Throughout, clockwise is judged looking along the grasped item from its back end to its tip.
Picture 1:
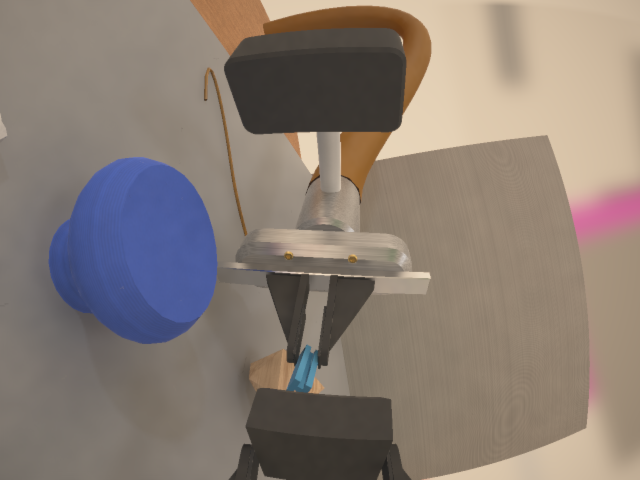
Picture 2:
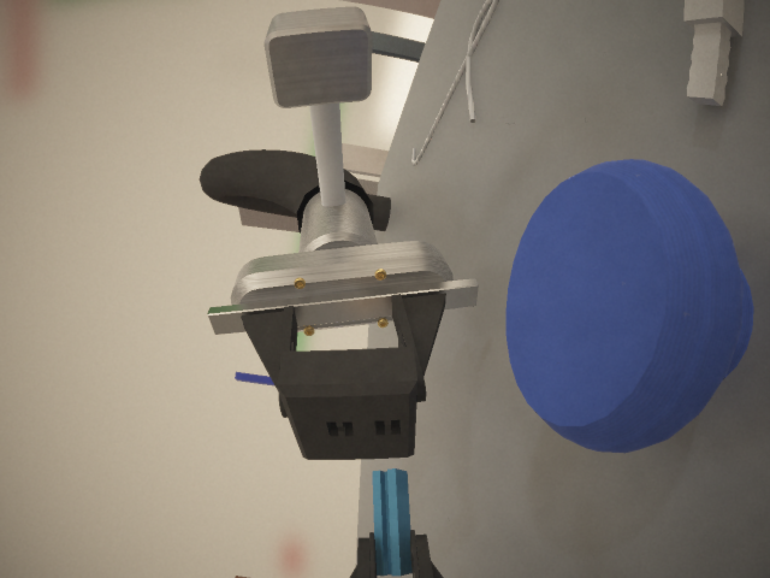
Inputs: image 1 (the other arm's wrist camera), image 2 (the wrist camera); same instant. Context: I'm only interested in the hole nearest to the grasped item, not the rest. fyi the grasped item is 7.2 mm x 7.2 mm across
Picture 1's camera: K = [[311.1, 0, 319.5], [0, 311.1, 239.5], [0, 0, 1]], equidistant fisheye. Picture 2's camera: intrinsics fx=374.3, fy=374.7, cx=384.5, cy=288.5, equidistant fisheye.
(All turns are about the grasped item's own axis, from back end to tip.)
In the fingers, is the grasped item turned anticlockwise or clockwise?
Anticlockwise
